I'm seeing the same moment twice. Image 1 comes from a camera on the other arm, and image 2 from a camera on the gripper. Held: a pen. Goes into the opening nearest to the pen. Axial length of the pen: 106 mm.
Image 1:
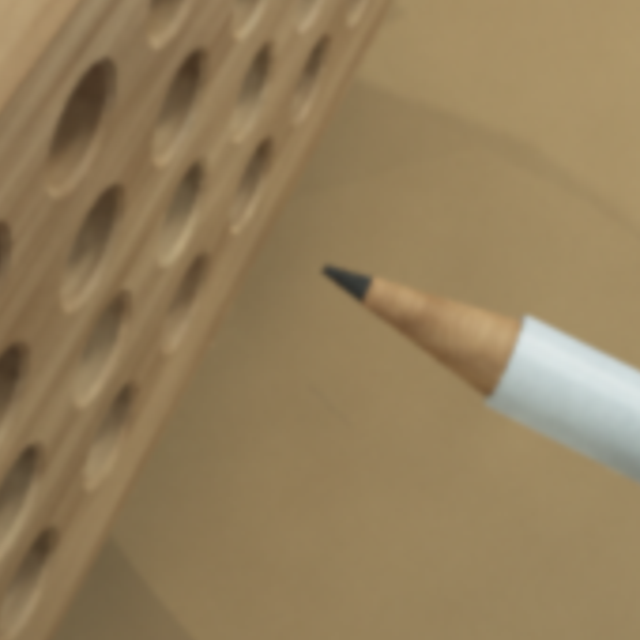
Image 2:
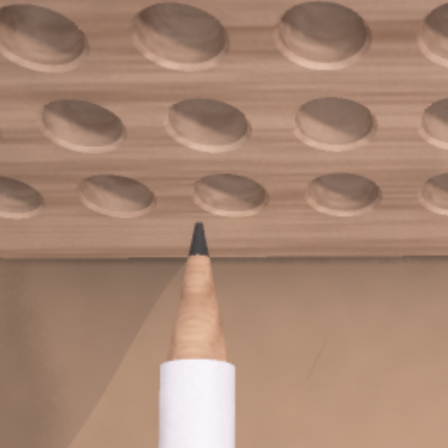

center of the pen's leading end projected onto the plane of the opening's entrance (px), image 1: (183, 212)
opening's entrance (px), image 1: (183, 212)
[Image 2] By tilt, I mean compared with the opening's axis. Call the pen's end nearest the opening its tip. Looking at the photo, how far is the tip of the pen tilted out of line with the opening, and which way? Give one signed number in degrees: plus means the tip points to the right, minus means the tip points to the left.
-4°
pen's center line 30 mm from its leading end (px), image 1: (595, 405)
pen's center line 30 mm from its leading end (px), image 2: (197, 440)
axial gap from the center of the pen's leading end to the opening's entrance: 16.0 mm
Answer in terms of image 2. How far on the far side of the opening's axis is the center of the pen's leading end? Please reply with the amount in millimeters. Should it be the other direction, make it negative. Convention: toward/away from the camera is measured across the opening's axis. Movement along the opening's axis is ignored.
0.0
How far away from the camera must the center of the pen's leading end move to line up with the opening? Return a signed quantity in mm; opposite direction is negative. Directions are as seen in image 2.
0.0
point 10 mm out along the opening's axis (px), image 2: (202, 185)
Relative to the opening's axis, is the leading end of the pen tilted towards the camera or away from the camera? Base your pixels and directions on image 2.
towards
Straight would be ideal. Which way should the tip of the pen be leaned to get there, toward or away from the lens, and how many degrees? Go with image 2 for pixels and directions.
Away from the lens, 11°
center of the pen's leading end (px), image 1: (323, 268)
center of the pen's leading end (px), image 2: (199, 223)
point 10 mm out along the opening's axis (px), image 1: (270, 247)
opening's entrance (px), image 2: (207, 126)
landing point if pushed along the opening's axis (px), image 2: (207, 126)
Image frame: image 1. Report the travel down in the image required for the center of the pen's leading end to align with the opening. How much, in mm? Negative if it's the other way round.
0.0
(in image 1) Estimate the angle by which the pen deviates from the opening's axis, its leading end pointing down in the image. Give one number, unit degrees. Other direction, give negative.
-5
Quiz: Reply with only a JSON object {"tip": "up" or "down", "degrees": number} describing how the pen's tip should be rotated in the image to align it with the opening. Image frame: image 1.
{"tip": "down", "degrees": 5}
